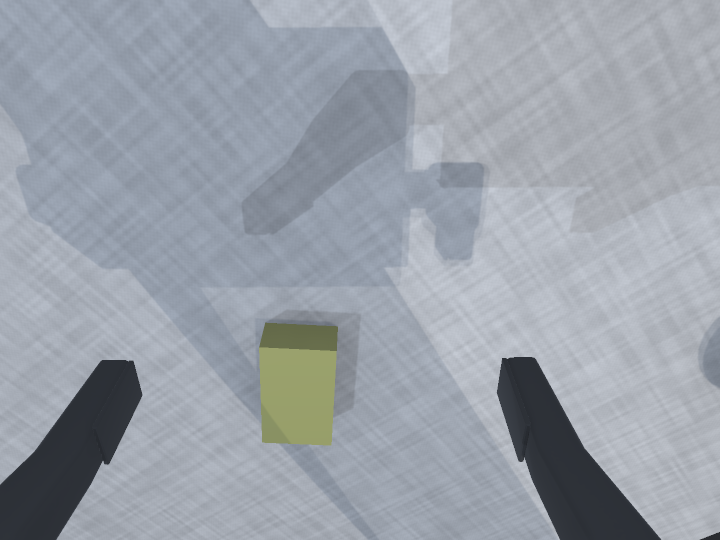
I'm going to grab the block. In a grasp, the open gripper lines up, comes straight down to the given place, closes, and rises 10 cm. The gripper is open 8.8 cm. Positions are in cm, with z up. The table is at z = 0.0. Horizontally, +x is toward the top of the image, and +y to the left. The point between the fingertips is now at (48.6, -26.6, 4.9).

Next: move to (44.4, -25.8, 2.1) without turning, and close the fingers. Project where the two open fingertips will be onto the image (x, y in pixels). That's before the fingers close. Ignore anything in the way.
(167, 421) and (437, 419)

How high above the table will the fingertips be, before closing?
2.1 cm

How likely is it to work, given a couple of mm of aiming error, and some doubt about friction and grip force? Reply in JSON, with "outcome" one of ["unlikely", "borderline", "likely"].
{"outcome": "unlikely"}
